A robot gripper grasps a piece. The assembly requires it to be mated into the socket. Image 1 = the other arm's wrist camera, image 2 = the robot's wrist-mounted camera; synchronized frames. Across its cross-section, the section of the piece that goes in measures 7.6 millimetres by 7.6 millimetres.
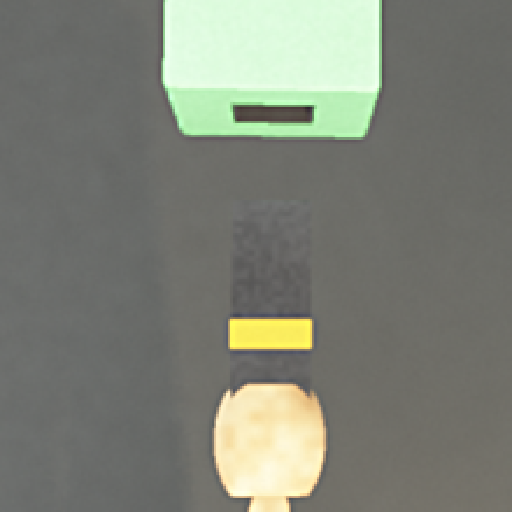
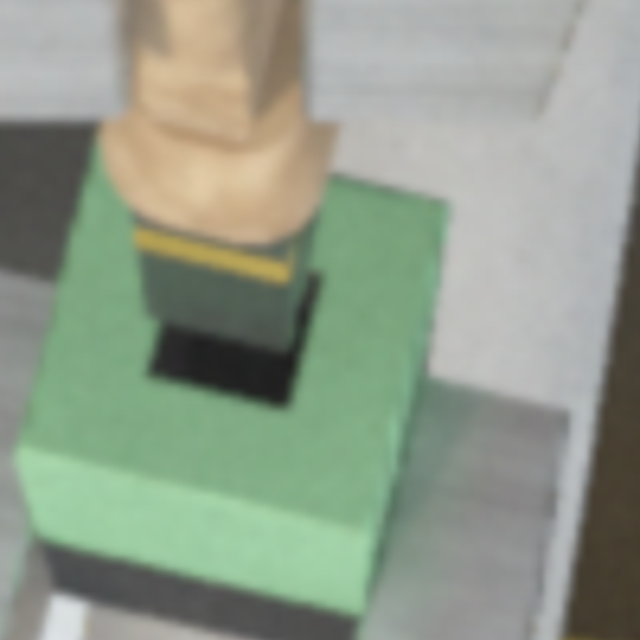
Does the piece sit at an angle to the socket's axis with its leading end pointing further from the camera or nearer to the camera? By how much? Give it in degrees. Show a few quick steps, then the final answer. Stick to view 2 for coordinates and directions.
If it were straight, the piece would be seen about 18° from end-on
It's seen about 18° from end-on
Its rear end leans 18 - 18 = 0°
=> 0°
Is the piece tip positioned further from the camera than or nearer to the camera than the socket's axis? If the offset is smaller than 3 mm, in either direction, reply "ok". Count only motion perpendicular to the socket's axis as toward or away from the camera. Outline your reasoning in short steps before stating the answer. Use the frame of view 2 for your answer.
View 2: leading end at (233,268), socket at (235,324)
View 1: leading end at (272,206), socket at (273,114)
Let g be the gap along the axis, d the offset away from view 2's camera, and s the offset to the right in view 2
s ≈ 0.0 mm
In view 2 it looks 2.9 mm out along the axis: 0.3 g + 0.95 d = 2.9
In view 1 it looks 9.1 mm out along the axis: 0.97 g + 0.23 d + 0.07 s = 9.1
Solving: g = 9.4 mm, d = 0.1 mm
=> ok
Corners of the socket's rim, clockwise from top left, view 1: (233,104), (312,105), (311,124), (236,122)
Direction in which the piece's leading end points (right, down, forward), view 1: [0.00, -0.99, 0.13]
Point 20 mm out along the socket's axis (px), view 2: (229,200)
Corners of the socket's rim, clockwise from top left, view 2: (183,241), (320,275), (287,408), (149,374)
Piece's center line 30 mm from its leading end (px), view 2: (224,45)
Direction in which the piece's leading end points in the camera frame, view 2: [-0.07, 0.14, 0.99]
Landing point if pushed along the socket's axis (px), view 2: (236,323)
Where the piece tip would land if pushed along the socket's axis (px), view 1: (273,114)
